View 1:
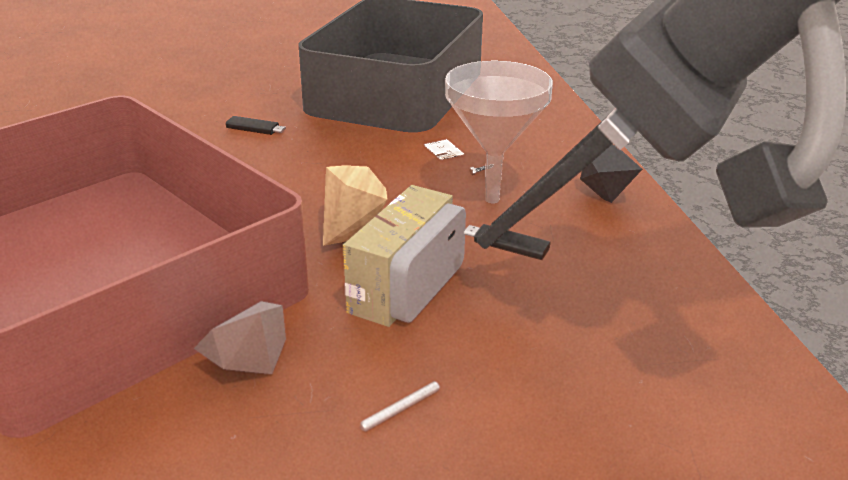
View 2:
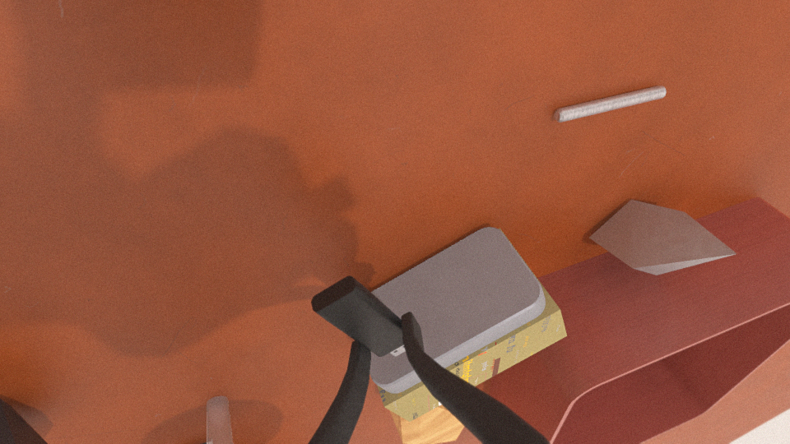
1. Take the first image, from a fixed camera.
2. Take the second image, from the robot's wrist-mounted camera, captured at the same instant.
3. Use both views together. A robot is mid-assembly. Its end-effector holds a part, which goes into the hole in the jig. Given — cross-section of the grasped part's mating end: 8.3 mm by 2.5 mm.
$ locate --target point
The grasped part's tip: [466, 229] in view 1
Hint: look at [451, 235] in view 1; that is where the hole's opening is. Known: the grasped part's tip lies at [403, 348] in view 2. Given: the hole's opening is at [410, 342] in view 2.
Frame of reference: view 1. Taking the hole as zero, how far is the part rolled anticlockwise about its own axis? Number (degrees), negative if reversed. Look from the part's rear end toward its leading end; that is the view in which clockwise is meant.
-2

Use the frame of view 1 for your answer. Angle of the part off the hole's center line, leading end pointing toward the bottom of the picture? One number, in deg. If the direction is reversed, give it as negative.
0

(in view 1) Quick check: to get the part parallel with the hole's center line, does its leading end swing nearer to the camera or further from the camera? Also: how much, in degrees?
3 deg further

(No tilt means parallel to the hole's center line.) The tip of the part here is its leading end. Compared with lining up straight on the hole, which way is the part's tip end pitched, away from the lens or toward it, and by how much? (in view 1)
Toward the lens, 3°

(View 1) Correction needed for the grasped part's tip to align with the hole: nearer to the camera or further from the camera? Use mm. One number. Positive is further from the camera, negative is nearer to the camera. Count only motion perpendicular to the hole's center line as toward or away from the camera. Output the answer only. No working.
+1.6

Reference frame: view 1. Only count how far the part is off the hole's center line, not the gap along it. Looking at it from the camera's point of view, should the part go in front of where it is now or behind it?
behind

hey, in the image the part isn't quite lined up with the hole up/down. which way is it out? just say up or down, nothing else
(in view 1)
up

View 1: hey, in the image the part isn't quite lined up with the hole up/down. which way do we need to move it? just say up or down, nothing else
down

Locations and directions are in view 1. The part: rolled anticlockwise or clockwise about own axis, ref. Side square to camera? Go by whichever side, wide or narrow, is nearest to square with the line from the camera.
Anticlockwise

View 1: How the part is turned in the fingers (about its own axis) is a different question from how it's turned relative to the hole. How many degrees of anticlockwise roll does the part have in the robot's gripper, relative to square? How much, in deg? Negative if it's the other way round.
0

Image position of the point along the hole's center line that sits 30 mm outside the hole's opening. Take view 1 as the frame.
[502, 249]

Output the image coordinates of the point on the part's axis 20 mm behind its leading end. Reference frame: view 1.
[501, 238]

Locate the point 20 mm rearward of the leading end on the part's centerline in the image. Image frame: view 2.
[376, 327]

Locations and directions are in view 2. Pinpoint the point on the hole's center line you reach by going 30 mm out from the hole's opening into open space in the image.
[375, 309]

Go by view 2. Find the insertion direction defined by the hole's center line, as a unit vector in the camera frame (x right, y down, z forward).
[0.38, 0.56, 0.74]

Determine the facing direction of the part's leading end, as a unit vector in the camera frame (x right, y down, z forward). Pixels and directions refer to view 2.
[0.44, 0.55, 0.72]

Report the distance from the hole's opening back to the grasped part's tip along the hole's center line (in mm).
8.2

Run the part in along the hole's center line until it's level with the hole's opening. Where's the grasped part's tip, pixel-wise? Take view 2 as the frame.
[411, 356]

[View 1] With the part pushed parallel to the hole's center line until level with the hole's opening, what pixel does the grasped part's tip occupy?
[453, 225]

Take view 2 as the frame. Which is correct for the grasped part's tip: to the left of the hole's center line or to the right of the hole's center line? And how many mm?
0.5 mm right
